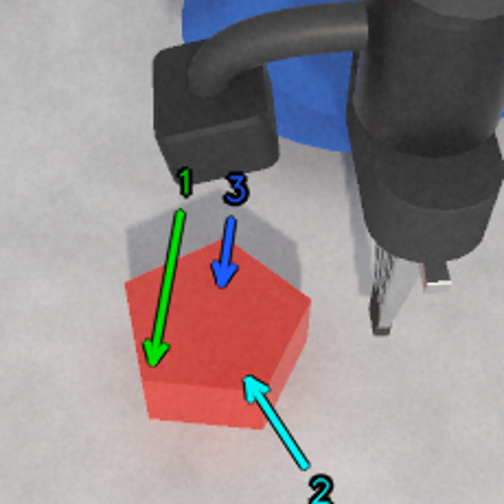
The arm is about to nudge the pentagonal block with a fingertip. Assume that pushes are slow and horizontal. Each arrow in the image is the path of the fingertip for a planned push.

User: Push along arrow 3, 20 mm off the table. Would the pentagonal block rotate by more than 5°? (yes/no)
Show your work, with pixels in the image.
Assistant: The push goes from [231, 220] to [221, 283].
In the image, it goes mostly down.
The center of mass is at [214, 337].
The push's line passes through the center of mass.
Pushing down, through the center of mass, slides it with almost no turn.
Answer: no
